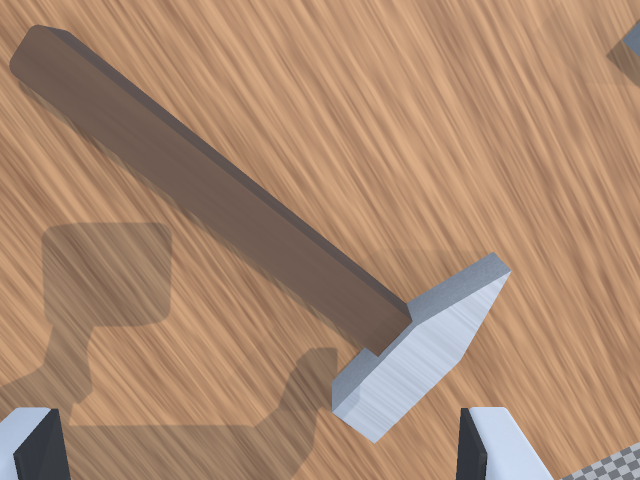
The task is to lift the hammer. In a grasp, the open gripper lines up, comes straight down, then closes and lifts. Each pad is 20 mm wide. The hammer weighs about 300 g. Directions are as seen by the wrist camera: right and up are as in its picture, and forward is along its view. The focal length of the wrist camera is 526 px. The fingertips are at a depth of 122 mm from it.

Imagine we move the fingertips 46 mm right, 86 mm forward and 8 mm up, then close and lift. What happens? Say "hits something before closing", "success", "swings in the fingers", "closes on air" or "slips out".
success

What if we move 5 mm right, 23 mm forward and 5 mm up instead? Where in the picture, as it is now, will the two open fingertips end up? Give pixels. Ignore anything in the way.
(122, 395) and (453, 394)

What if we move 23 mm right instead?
(162, 444) and (556, 444)
